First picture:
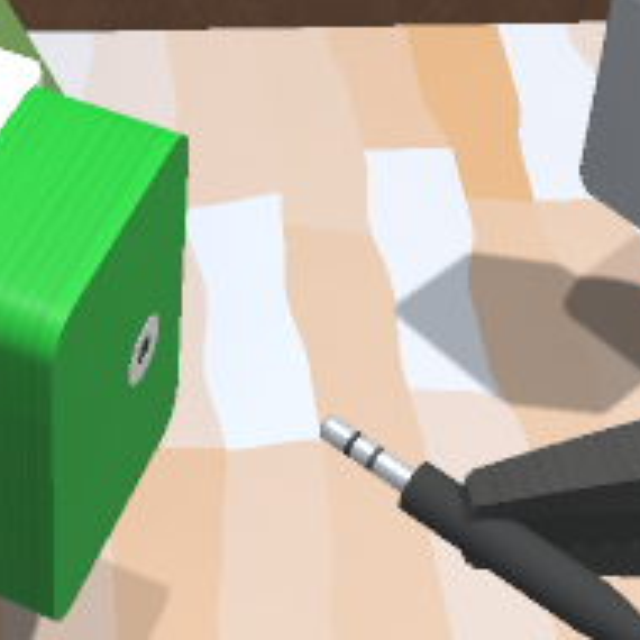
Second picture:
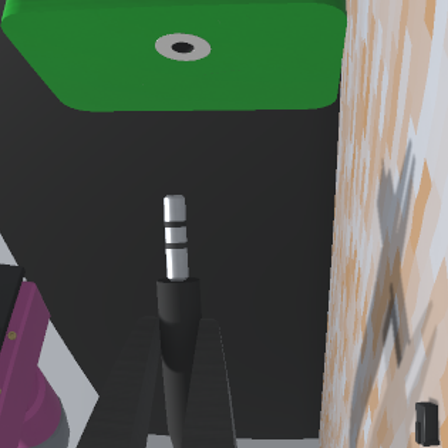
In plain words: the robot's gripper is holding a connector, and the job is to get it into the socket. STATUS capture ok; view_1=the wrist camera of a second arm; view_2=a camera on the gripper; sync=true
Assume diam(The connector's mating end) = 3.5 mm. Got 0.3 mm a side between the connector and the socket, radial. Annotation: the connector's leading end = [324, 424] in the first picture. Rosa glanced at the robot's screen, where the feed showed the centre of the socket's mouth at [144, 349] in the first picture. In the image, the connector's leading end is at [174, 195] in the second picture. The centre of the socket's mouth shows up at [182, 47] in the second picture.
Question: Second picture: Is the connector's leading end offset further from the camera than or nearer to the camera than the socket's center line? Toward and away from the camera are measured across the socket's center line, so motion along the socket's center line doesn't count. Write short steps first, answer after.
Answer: The second picture: tip at [174, 195], socket at [182, 47]
The first picture: tip at [324, 424], socket at [144, 349]
Let g be the gap along the axis, d the offset away from the second picture's camera, and s the offset to the right in the second picture
s ≈ 0.2 mm
In the second picture it looks 24.0 mm out along the axis: 0.88 g + 0.48 d = 24.0
In the first picture it looks 25.7 mm out along the axis: 0.97 g - 0.19 d + 0.16 s = 25.7
Solving: g = 26.7 mm, d = 1.1 mm
Answer: further
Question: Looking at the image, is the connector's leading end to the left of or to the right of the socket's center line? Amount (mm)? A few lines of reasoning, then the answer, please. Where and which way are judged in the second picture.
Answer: Tip at [174, 195], socket at [182, 47]
Gap along the axis ≈ 26.7 mm
Pushed straight in, it lands at [183, 50]
Its miss has a component of 1.0 px to the right
Scale that way ≈ 5.55 px/mm
Offset = 1.0 / 5.55 = 0.2 mm
Answer: 0.2 mm right
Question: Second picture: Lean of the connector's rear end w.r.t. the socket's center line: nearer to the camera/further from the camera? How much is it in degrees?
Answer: 15° further
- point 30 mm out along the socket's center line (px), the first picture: [351, 427]
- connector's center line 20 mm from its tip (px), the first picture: [453, 512]
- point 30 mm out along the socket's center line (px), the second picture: [172, 213]
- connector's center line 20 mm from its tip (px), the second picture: [180, 315]
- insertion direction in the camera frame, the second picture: [-0.01, -0.91, 0.42]
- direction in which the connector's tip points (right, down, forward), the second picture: [-0.05, -0.99, 0.16]
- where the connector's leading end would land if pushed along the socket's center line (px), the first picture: [140, 355]
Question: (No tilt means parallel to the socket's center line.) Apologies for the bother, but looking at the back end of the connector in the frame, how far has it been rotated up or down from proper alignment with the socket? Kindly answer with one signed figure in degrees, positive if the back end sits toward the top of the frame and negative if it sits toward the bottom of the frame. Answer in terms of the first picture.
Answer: -13°
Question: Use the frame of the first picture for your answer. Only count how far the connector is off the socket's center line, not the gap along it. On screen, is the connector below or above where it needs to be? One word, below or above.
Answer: below
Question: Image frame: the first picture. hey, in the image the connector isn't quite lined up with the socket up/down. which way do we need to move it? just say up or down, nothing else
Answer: up
